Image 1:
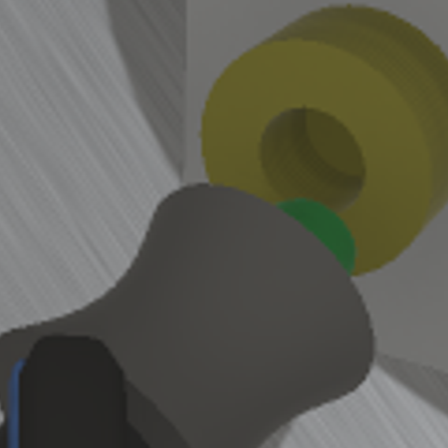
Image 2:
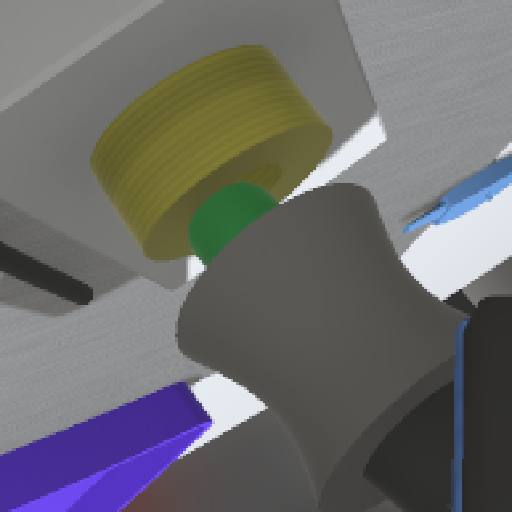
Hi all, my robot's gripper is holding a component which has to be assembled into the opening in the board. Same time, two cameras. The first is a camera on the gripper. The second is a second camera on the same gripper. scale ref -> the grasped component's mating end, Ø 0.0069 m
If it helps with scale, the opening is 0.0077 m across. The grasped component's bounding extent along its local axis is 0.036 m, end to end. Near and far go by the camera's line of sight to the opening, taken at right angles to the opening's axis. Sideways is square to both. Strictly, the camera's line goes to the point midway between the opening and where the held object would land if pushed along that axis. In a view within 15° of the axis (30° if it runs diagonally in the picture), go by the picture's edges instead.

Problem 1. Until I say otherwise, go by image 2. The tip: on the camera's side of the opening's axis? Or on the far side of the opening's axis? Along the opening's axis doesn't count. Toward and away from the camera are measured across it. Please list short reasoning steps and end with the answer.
Image 2: tip at [223, 213], opening at [240, 195]
Image 1: tip at [316, 236], opening at [311, 162]
Let g be the gap along the axis, d the offset away from image 2's camera, and s the offset to the right in image 2
s ≈ -1.8 mm
In image 2 it looks 0.4 mm out along the axis: 0.96 g + 0.28 d = 0.4
In image 1 it looks 2.8 mm out along the axis: 0.59 g - 0.64 d + 0.49 s = 2.8
Solving: g = 1.7 mm, d = -4.2 mm
Answer: camera's side

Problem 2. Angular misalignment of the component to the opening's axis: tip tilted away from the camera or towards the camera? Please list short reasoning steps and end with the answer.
If it were straight, the component would be seen about 74° from end-on
It's seen about 61° from end-on
Its tail end leans 74 - 61 = 13° towards the camera, so its tip points away from the camera
Answer: away

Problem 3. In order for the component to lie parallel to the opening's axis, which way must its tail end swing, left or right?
left
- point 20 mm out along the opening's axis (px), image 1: [136, 303]
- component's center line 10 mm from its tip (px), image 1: [223, 330]
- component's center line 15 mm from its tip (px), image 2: [360, 362]
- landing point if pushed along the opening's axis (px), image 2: [210, 195]
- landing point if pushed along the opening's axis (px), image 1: [328, 225]

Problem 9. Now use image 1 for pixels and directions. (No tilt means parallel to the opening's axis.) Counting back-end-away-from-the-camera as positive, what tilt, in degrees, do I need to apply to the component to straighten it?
-14 degrees

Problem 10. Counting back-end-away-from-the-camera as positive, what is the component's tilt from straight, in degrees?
14 degrees
